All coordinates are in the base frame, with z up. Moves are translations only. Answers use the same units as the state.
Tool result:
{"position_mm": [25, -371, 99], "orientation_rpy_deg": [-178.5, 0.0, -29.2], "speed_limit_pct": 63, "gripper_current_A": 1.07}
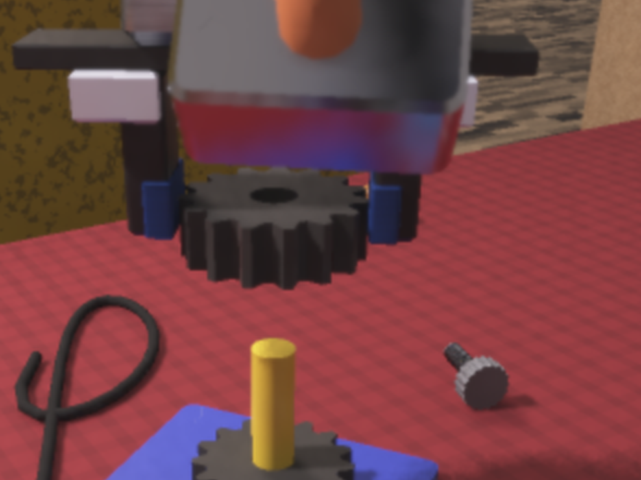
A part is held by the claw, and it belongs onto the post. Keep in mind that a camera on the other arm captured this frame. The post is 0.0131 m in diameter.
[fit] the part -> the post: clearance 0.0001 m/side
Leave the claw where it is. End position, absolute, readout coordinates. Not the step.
[25, -371, 99]
